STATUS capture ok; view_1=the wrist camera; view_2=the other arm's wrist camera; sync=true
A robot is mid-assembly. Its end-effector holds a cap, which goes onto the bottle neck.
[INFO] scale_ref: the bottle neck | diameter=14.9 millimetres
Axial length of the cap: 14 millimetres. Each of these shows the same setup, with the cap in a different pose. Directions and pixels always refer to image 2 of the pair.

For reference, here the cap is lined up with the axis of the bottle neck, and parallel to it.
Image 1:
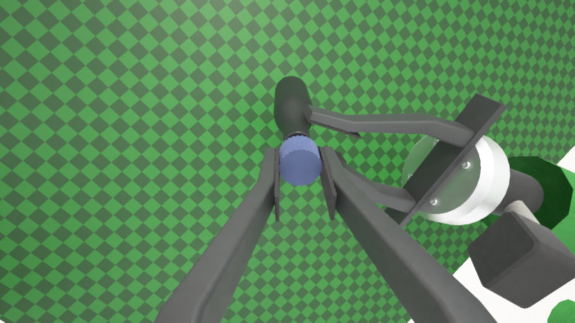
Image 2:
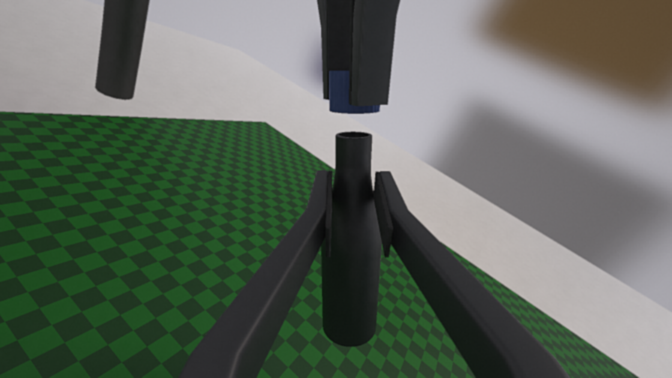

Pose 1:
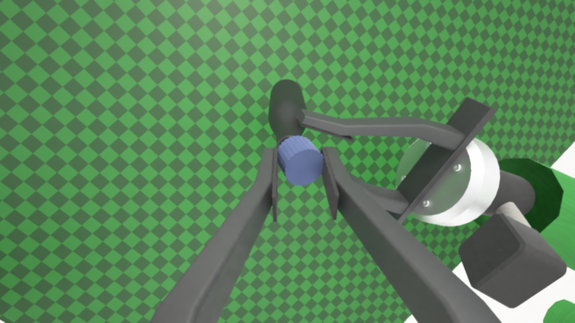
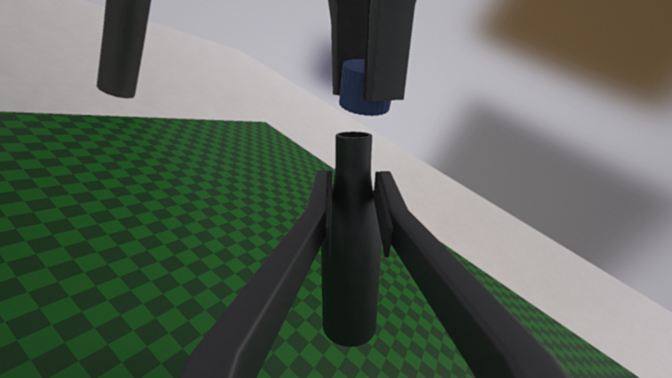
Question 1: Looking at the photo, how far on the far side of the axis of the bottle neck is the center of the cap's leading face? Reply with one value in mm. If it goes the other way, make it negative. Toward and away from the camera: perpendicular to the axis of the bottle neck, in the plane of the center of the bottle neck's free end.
0
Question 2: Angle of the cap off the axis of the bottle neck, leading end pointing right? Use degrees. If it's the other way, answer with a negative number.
-7
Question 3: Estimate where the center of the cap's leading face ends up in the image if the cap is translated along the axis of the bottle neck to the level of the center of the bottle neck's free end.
[363, 134]
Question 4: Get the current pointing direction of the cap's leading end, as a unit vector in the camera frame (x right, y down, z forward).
[-0.09, 0.79, 0.61]
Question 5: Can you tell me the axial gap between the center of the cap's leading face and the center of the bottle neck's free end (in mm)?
11 mm

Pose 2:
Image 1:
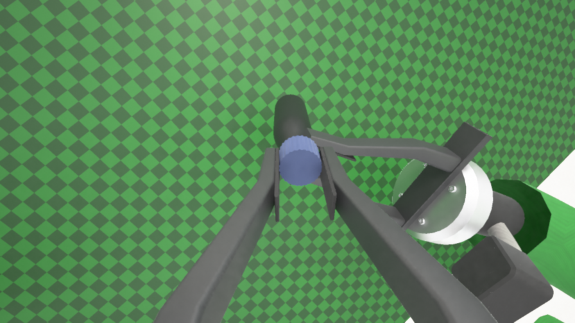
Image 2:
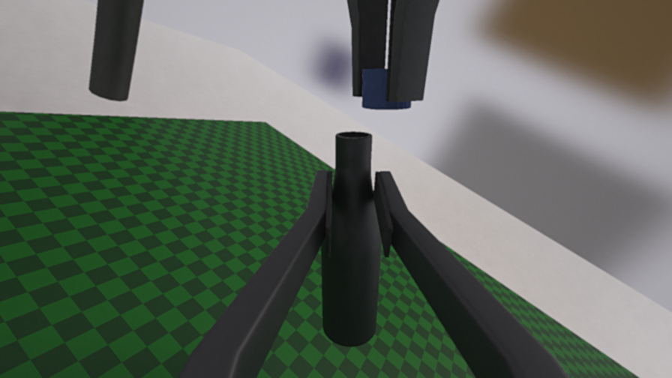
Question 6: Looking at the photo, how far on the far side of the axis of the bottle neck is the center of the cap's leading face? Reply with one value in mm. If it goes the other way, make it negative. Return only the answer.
7
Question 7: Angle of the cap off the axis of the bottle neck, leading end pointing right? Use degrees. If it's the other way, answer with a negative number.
1
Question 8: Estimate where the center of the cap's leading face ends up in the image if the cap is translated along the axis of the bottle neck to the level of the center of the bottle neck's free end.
[384, 132]
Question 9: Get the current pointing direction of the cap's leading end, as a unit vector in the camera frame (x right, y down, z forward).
[0.01, 0.93, 0.38]
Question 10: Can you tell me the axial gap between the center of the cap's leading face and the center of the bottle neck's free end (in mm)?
10 mm

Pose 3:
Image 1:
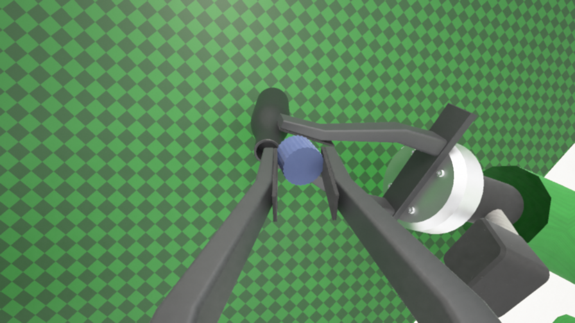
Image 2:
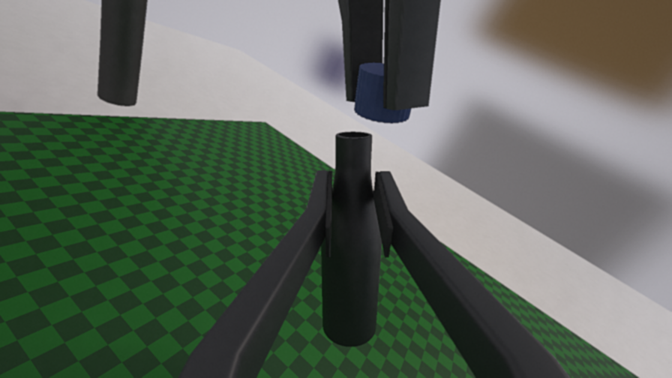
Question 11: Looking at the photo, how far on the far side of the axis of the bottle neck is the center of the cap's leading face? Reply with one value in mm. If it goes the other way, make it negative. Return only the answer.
-11
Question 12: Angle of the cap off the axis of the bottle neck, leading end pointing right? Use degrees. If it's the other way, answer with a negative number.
-7
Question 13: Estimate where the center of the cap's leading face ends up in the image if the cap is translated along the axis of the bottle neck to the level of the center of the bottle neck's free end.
[379, 140]
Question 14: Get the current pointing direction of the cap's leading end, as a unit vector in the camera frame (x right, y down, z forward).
[-0.09, 0.82, 0.57]
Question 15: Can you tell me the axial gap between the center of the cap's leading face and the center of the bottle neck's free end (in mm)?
10 mm

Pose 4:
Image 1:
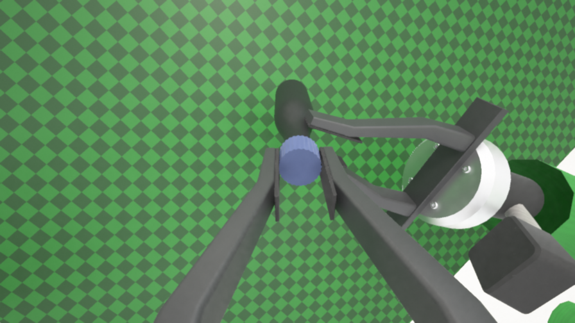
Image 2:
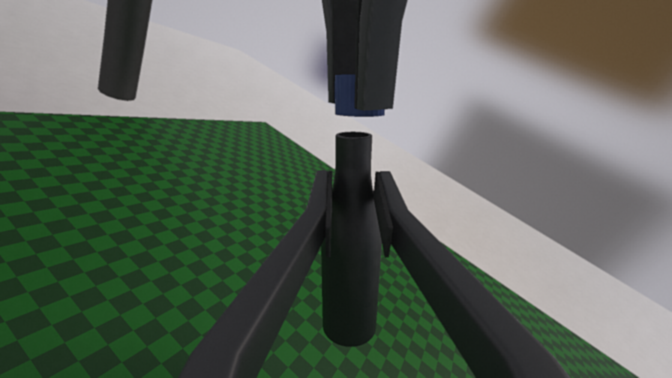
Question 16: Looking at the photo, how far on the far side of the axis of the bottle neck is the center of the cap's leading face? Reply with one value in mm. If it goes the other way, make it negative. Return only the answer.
1
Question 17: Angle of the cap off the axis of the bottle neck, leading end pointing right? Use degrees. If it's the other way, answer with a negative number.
0
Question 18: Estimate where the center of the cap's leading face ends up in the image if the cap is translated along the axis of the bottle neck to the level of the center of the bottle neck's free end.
[358, 134]
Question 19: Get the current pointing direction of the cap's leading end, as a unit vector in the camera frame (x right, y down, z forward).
[-0.01, 0.94, 0.33]
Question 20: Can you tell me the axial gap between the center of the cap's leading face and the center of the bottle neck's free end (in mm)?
8 mm

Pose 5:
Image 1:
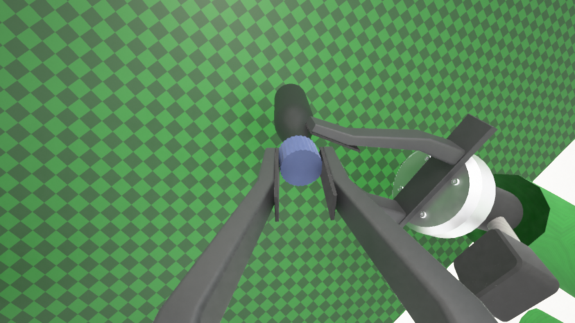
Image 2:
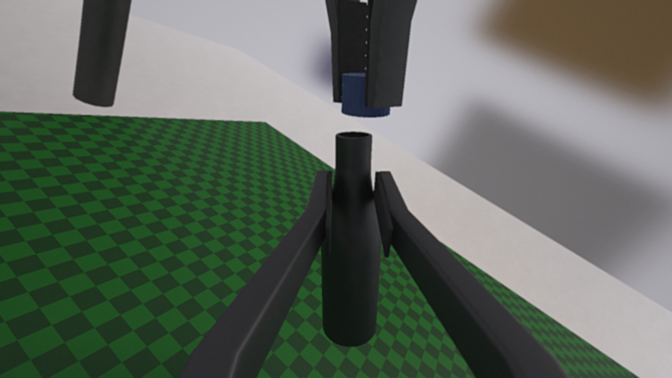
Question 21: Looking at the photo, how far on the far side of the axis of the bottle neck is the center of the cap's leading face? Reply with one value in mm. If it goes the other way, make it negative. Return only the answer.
5
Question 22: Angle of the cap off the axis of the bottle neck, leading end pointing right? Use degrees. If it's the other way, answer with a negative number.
-2
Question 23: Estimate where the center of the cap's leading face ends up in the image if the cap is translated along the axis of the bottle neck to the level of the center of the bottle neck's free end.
[364, 132]
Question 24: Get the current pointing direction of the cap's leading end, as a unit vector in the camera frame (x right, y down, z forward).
[-0.02, 0.90, 0.43]
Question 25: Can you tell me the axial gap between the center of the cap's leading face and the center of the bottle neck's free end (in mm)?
8 mm
